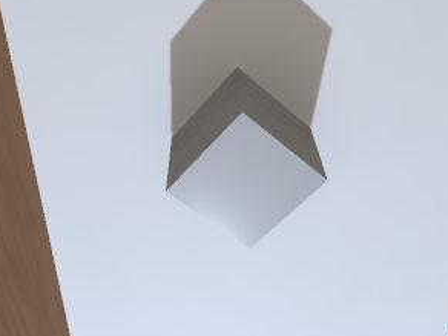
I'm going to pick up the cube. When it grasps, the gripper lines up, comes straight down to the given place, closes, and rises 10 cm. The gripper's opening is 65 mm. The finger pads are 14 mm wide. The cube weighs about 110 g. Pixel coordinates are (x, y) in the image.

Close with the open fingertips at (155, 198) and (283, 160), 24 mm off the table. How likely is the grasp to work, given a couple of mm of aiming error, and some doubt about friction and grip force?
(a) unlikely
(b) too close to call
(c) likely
a
